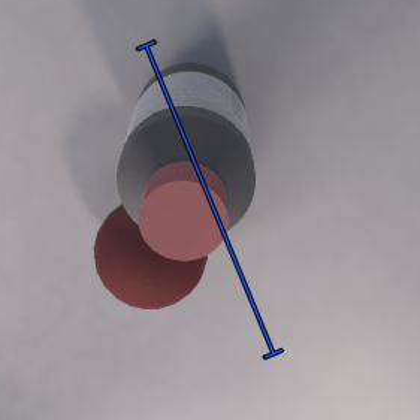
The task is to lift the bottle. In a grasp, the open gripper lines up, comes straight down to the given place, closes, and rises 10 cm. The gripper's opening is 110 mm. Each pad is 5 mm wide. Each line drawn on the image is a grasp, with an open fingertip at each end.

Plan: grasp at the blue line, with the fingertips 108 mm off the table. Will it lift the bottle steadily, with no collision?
No
